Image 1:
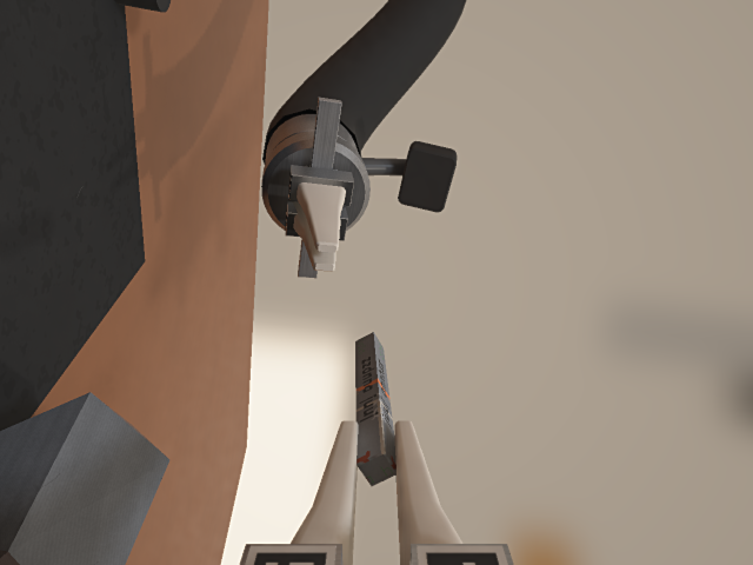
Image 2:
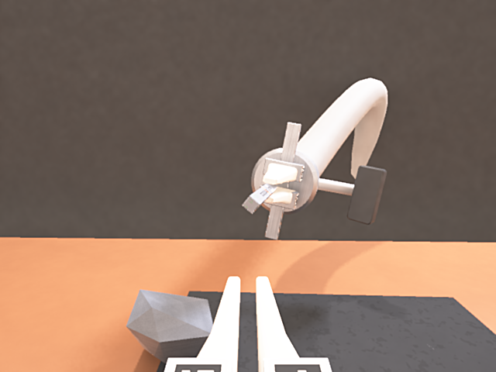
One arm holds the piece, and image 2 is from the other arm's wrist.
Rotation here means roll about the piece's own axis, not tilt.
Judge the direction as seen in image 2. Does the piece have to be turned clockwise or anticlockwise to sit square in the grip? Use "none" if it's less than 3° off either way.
Anticlockwise
